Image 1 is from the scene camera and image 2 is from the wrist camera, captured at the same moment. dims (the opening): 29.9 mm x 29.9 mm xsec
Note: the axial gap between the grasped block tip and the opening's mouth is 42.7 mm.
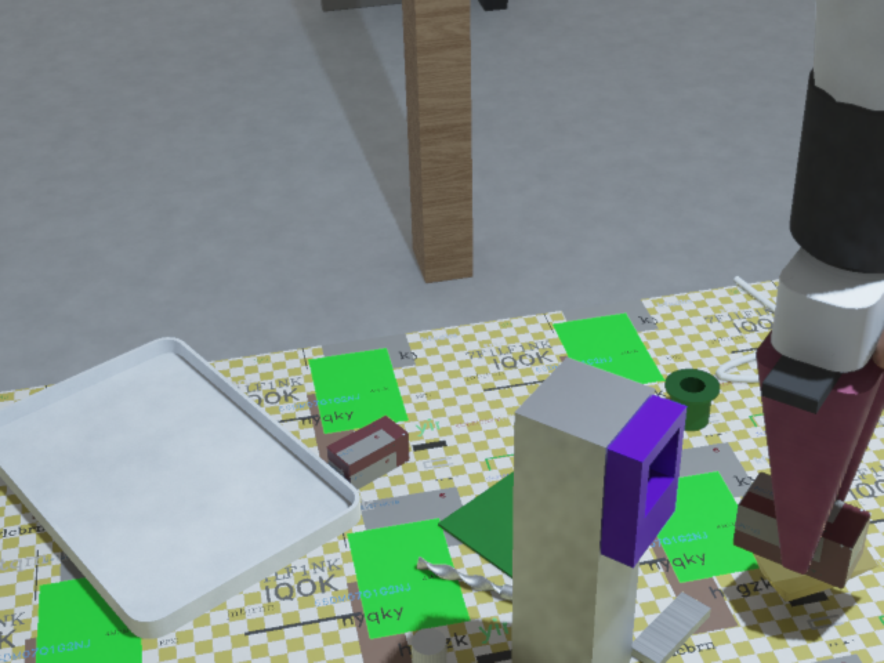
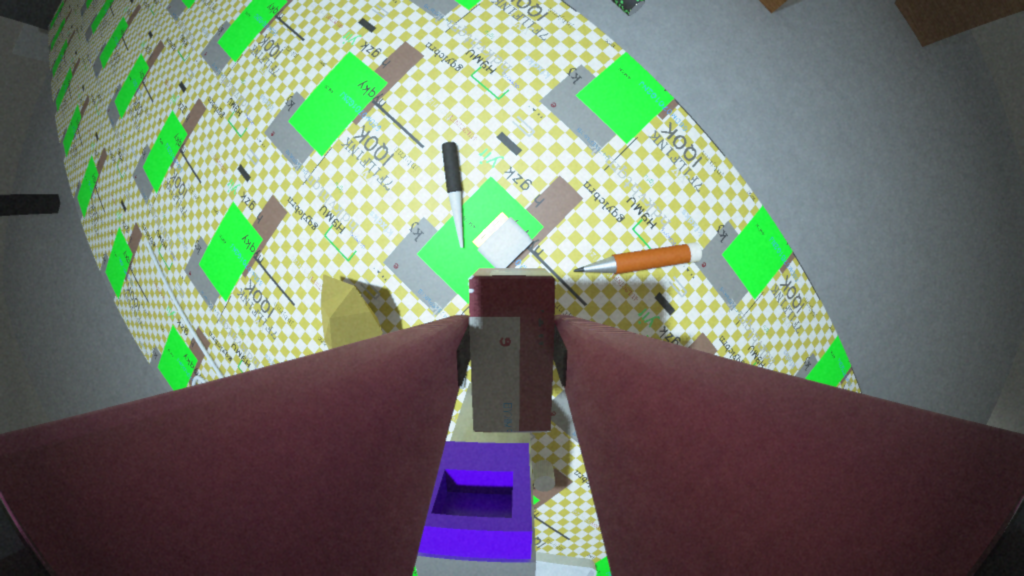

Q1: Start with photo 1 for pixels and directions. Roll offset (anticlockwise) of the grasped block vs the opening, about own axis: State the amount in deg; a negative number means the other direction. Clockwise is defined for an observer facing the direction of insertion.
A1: 1
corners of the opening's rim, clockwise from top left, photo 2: [444, 468], [513, 471], [511, 517], [431, 513]
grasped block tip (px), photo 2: [511, 416]
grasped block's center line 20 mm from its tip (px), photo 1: [793, 526]
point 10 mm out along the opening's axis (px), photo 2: [473, 472]
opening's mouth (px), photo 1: [662, 472]
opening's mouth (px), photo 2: [475, 491]
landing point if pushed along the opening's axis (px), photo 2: [511, 513]
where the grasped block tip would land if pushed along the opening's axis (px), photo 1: [648, 470]
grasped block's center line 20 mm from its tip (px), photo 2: [511, 357]
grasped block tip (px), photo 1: [745, 507]
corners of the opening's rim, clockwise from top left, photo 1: [680, 426], [674, 478], [644, 518], [649, 465]
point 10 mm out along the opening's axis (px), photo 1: [683, 480]
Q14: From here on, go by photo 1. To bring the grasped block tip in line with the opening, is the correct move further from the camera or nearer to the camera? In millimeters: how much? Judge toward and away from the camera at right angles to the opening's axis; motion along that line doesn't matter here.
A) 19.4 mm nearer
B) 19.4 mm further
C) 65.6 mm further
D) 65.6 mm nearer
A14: B
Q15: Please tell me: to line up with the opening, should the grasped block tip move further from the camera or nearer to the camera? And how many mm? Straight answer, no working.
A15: 19.4 mm further
